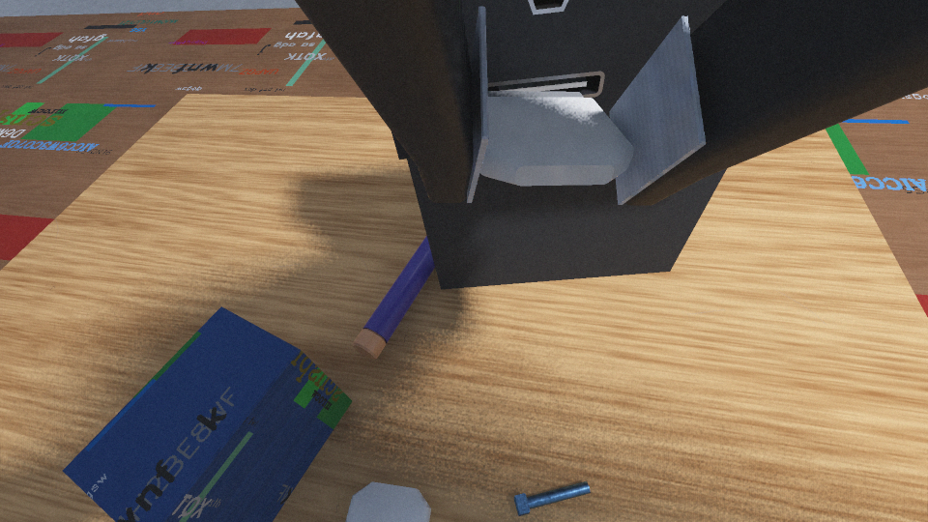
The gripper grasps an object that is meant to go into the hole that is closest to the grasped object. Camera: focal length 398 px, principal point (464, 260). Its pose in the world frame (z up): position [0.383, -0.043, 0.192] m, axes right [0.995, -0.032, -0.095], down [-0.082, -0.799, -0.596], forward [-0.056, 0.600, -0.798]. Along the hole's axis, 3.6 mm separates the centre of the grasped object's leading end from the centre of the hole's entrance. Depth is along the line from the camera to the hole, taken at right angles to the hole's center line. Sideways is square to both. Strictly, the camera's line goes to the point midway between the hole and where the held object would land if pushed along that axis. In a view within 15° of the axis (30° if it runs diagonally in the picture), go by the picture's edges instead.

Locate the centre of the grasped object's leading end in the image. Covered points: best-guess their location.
(524, 99)

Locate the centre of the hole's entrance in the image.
(543, 90)

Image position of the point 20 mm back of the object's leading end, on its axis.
(542, 134)

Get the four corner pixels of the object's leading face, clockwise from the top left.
(470, 90), (580, 91), (576, 108), (469, 108)

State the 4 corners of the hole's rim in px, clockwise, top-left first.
(487, 87), (601, 74), (597, 93), (487, 104)

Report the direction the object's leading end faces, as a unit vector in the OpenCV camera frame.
[-0.10, -0.69, 0.72]

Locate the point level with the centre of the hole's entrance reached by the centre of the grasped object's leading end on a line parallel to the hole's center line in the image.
(523, 92)

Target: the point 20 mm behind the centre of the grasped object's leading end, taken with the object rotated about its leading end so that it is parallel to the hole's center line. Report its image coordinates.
(535, 146)

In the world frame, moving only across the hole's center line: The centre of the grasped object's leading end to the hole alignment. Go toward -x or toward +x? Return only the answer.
+x

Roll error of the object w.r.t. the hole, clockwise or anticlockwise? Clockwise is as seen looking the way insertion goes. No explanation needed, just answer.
clockwise

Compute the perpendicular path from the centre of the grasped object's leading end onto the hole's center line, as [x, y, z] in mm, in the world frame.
[5.4, 0.0, 0.1]

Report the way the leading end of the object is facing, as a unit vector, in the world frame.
[-0.08, 0.99, -0.15]

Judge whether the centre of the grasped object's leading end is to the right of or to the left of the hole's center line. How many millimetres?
5.3 mm left

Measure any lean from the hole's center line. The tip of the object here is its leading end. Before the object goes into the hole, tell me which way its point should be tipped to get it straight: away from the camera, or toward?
Toward

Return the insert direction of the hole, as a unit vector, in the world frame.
[0.00, 1.00, 0.00]

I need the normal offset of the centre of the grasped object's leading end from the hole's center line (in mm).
5.4
